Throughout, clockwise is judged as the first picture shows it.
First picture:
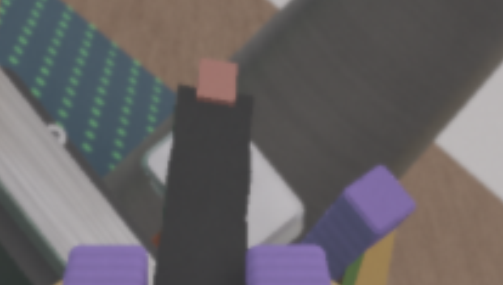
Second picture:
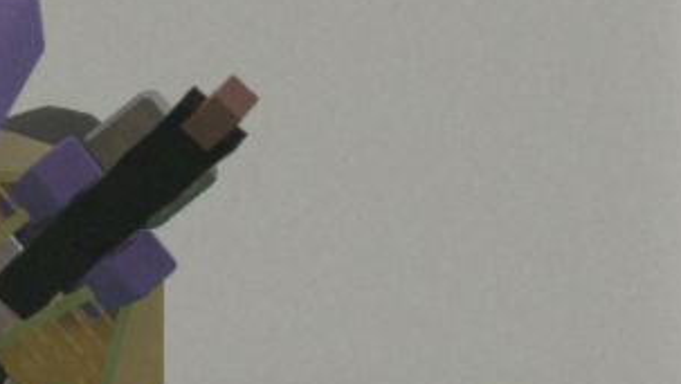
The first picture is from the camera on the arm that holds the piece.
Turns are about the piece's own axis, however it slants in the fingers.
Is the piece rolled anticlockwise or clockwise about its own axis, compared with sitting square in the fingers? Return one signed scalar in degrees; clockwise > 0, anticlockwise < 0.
8
